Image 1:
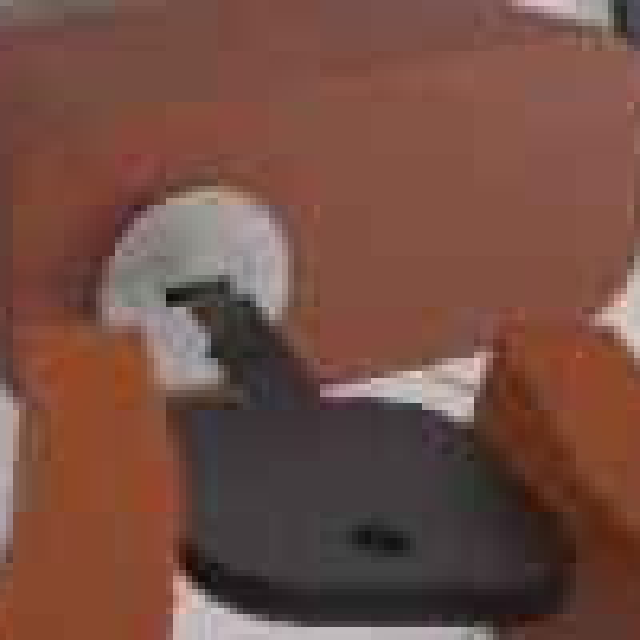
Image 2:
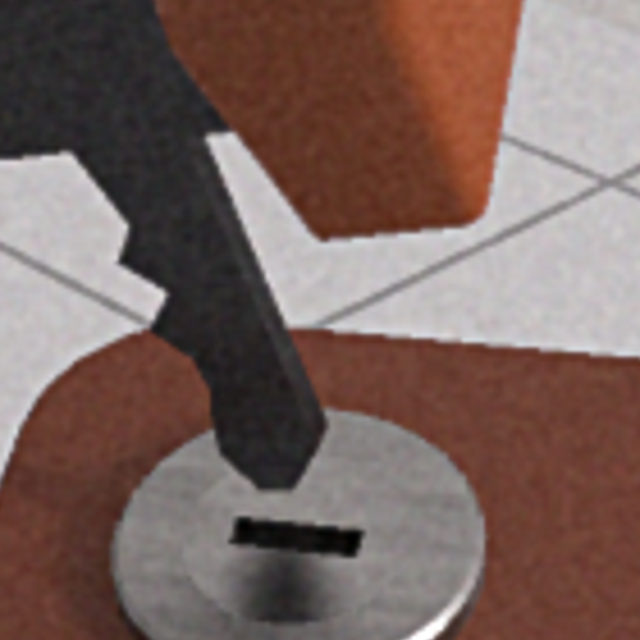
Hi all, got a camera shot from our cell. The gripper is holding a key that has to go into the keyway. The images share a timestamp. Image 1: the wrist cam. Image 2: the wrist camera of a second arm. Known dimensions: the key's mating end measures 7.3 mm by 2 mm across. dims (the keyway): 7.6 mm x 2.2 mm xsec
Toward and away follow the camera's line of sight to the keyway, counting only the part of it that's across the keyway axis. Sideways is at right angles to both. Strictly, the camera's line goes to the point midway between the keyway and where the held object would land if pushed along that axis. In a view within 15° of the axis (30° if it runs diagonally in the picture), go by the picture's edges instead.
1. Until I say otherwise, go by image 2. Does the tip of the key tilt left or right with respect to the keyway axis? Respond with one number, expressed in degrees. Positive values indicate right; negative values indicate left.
+15

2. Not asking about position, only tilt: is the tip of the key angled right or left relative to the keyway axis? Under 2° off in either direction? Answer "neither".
right

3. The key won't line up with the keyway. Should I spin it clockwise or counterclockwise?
Spin it 5° counterclockwise.

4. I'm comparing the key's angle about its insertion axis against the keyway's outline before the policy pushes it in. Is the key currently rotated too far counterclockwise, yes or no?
No.

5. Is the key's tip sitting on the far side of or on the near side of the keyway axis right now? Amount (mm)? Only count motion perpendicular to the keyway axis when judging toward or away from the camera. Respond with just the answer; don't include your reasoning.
far side, 1.4 mm

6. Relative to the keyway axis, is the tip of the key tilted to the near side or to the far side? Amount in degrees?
near side, 6°

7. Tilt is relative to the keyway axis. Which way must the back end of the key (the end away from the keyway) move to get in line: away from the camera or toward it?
Toward it
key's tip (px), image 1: [208, 295]
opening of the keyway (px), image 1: [198, 291]
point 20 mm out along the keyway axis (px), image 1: [316, 376]
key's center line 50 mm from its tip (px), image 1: [399, 592]
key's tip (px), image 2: [282, 478]
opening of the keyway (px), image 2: [296, 537]
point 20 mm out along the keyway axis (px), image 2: [275, 272]
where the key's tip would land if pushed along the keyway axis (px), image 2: [285, 521]
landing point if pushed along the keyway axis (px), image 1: [190, 282]
